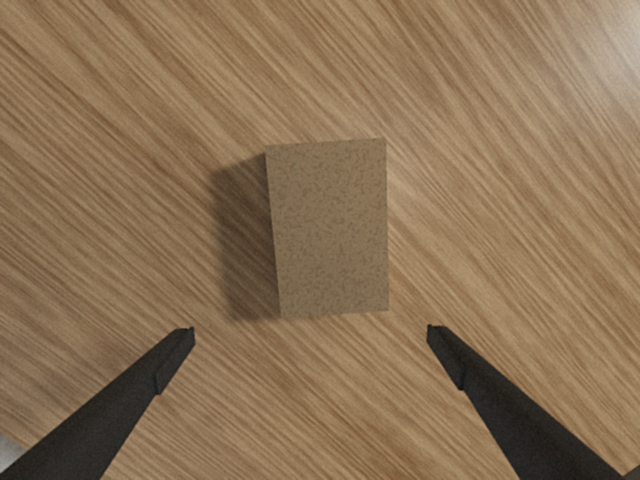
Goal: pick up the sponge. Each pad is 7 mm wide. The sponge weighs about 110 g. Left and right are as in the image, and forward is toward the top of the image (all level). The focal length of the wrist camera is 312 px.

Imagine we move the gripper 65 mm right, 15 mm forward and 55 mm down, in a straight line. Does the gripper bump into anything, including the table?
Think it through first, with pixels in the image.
Path of the gripper's tip: (311, 333) to (444, 248)
Height above the table: 90 mm to 35 mm
Nothing is in the way.
Answer: No
